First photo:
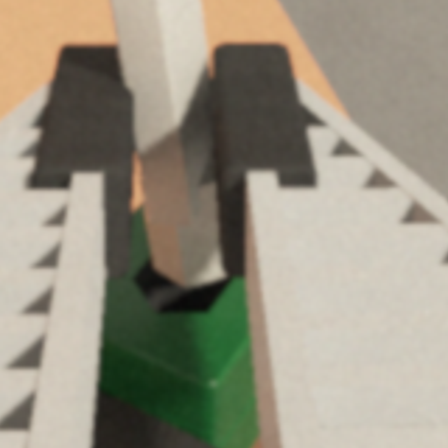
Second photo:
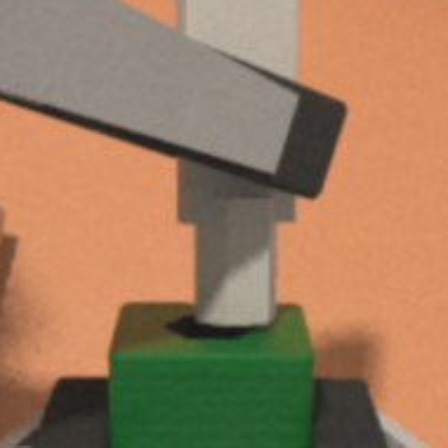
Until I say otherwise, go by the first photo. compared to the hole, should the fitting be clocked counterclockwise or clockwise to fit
clockwise

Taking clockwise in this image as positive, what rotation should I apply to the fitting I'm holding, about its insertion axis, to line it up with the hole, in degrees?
+17°

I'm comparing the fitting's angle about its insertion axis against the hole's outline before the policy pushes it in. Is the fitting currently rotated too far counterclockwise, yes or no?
Yes.

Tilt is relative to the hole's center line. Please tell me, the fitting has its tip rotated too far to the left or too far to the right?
Too far to the right.

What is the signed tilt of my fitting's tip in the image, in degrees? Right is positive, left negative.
7°

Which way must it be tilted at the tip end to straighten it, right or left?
left

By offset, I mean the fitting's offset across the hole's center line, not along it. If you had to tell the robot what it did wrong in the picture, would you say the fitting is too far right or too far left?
I'd say it's too far right.

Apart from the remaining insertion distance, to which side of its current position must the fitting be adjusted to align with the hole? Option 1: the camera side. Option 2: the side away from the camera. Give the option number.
1

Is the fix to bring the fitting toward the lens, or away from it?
Toward the lens, 2.4 mm.

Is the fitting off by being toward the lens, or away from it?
Away from the lens, 2.4 mm.

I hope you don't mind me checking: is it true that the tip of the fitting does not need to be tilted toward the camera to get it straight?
Yes

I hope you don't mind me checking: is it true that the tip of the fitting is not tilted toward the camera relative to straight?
No

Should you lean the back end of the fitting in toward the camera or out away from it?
toward
